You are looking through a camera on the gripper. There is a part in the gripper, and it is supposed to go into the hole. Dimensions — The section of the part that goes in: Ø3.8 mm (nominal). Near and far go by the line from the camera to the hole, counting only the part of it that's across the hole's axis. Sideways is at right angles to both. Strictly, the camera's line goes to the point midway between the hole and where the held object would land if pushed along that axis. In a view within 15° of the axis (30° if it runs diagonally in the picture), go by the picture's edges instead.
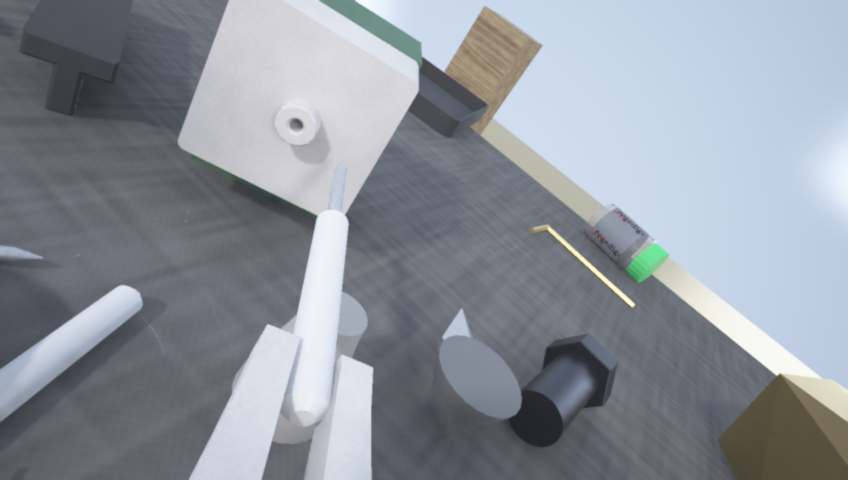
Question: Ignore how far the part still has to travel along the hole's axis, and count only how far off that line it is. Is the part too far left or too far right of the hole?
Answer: right

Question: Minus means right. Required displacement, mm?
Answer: 17.2 mm

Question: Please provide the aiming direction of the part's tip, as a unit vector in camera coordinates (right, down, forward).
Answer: [-0.07, -0.55, 0.83]

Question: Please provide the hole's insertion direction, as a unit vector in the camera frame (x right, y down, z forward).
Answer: [-0.01, -0.53, 0.85]

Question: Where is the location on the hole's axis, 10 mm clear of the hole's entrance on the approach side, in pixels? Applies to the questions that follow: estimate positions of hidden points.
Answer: [288, 137]

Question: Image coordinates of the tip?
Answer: [341, 161]

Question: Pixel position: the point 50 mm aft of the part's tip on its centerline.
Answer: [328, 252]

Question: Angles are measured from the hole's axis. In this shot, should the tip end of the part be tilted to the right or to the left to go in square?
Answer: It should be tilted to the right.

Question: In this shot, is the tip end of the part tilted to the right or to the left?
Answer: It's tilted to the left.

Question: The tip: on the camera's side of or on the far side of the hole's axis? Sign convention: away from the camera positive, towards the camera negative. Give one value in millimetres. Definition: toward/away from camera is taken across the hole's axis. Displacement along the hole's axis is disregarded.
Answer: 1.8

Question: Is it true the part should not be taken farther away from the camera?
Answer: Yes

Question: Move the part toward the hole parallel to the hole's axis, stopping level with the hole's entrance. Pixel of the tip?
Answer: [343, 155]

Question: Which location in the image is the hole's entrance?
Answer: [295, 126]
